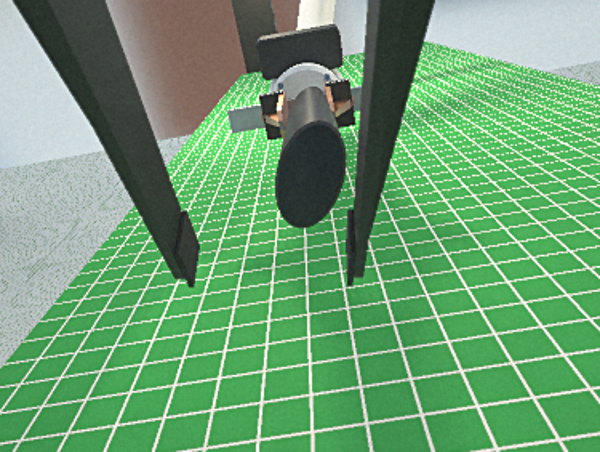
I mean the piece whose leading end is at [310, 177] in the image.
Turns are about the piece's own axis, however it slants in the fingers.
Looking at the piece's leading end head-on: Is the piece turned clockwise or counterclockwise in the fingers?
clockwise

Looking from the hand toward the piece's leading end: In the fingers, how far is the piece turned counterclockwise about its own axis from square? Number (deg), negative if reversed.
25

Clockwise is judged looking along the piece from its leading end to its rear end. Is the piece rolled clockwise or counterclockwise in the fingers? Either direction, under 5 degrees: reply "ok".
clockwise

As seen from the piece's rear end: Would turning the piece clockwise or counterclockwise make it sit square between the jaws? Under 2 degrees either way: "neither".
clockwise
